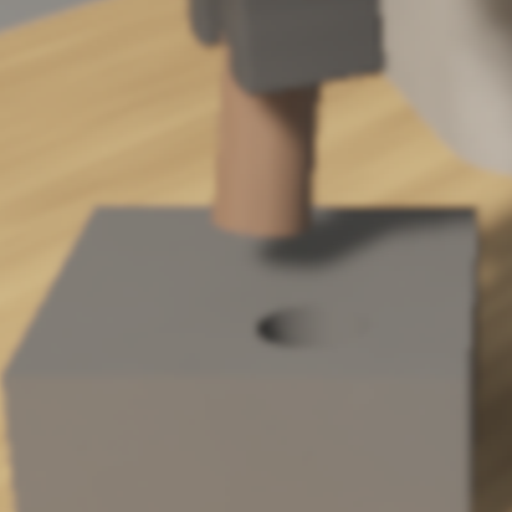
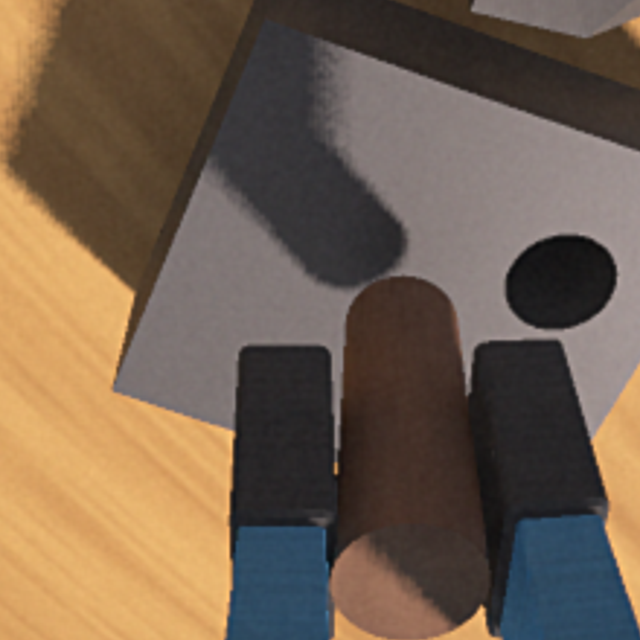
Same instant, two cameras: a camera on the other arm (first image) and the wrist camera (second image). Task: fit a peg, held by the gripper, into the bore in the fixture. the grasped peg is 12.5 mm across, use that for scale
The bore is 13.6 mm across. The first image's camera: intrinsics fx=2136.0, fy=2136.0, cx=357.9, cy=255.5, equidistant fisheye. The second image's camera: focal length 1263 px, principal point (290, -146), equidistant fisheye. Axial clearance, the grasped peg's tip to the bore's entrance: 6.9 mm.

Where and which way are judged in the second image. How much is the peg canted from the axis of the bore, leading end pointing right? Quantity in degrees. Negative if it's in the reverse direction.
+1
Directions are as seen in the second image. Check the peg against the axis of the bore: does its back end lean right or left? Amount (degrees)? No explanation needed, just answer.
left, 1 degree
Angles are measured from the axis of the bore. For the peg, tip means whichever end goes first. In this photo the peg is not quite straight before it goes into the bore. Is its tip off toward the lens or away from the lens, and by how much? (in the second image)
Away from the lens, 7°
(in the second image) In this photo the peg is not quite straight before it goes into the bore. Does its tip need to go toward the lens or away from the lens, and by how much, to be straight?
Toward the lens, 7°
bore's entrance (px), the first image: (312, 326)
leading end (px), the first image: (262, 221)
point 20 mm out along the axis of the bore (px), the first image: (306, 165)
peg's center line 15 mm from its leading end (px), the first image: (270, 104)
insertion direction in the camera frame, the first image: [0.03, 0.94, 0.35]
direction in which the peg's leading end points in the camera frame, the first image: [-0.08, 0.96, 0.28]
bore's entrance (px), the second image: (561, 283)
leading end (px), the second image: (401, 325)
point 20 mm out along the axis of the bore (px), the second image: (593, 383)
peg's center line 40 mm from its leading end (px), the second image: (408, 537)
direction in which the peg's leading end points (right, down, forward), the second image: [0.06, -0.10, 0.99]
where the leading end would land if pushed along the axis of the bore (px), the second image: (398, 292)
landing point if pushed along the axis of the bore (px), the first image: (264, 273)
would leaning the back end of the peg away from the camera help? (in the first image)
no
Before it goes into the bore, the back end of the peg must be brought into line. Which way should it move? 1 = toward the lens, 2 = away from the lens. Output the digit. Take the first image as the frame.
1
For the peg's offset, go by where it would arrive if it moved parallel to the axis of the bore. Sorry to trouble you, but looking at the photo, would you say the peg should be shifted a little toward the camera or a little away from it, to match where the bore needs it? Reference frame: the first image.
toward
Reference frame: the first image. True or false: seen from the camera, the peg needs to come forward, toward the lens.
True
